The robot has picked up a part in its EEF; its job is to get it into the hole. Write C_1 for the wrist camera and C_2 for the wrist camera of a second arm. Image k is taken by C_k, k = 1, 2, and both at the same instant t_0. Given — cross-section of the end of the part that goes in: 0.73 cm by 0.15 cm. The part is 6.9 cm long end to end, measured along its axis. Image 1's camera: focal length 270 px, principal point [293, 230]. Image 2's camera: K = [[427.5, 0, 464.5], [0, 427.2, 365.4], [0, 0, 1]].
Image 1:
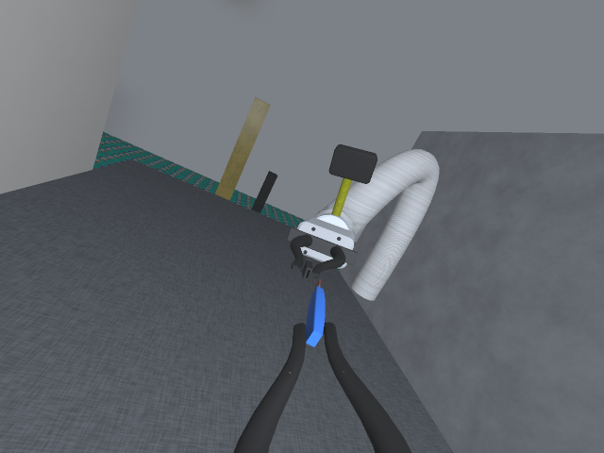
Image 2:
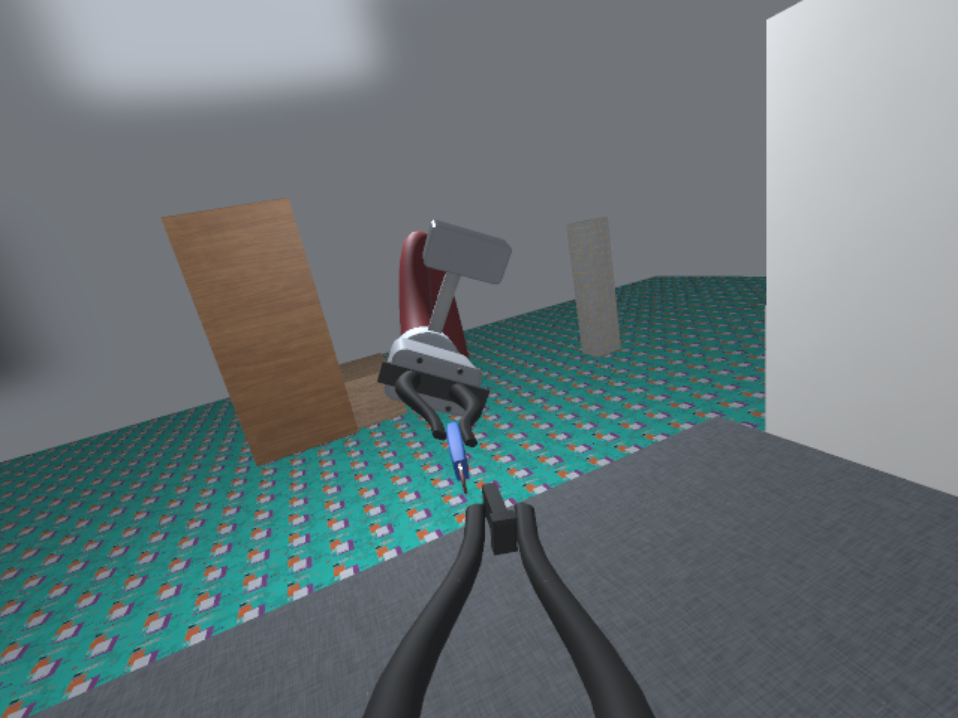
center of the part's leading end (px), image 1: [318, 281]
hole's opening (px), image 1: [307, 274]
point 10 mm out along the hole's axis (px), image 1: [308, 279]
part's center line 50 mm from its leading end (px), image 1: [315, 318]
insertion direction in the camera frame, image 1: [0.01, -0.22, 0.98]
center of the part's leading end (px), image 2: [465, 490]
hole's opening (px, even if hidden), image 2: [489, 495]
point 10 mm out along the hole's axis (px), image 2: [483, 481]
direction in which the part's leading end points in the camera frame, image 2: [0.10, 0.21, -0.97]
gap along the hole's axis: 6.6 mm
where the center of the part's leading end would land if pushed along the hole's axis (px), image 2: [468, 499]
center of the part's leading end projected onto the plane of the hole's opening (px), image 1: [317, 278]
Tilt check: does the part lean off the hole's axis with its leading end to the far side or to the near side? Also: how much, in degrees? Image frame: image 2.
near side, 7.0°
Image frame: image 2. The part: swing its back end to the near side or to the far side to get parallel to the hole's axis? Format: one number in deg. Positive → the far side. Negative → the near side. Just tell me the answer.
-7.0
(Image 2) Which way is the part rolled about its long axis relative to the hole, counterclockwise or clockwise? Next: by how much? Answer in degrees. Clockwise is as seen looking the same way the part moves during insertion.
clockwise, 8.6°
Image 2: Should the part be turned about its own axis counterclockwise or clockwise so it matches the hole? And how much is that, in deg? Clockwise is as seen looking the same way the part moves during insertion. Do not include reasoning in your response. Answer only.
counterclockwise, 8.6°
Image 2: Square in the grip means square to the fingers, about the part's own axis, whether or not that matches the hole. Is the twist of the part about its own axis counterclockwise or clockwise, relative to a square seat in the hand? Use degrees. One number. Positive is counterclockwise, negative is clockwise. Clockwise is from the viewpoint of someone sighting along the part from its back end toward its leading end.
-30.5
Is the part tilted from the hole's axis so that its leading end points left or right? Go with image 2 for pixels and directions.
left
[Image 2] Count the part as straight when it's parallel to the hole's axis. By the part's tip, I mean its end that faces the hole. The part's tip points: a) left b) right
a
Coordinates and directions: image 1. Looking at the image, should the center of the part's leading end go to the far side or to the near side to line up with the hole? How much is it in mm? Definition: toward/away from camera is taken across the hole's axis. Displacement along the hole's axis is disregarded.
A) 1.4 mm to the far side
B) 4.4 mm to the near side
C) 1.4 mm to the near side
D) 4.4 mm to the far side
B
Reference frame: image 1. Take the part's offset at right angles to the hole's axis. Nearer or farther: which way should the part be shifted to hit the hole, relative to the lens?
Nearer
